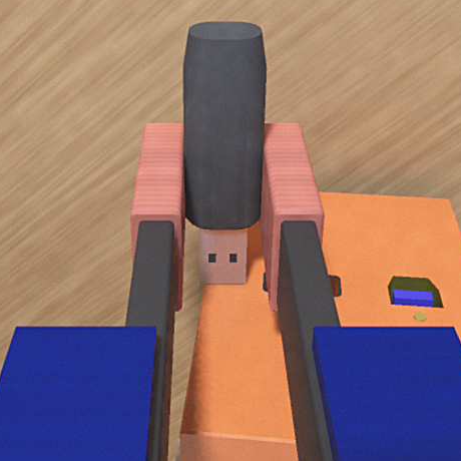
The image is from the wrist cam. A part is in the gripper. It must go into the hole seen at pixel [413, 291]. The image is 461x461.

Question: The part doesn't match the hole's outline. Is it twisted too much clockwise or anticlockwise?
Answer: anticlockwise
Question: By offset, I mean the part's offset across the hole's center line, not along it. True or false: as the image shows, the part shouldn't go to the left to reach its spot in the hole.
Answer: True
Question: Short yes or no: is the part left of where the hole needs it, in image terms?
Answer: Yes
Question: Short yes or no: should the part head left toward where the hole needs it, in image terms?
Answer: No
